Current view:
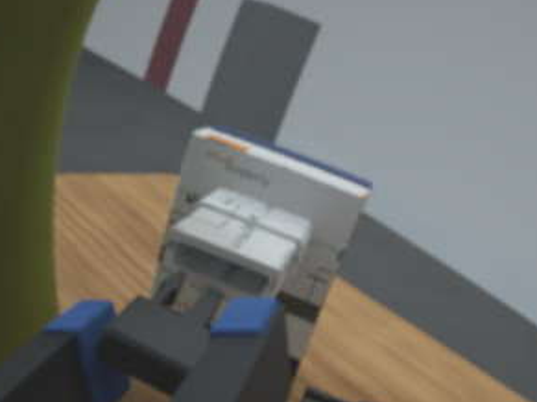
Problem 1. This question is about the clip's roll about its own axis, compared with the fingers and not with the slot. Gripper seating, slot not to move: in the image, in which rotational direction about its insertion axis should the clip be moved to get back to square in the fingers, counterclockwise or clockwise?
Counterclockwise

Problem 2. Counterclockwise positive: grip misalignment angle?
-31°

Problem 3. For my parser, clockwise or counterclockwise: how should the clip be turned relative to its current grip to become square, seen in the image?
counterclockwise

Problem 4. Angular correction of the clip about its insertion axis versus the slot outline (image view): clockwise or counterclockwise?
counterclockwise

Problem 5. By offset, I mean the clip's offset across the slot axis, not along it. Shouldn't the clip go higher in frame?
Yes

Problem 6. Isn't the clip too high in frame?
No

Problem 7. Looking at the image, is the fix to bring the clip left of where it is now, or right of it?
The fix is to bring it right.

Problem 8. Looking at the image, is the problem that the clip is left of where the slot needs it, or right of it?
It's left of it.

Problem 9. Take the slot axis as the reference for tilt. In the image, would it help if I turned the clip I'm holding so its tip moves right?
Yes
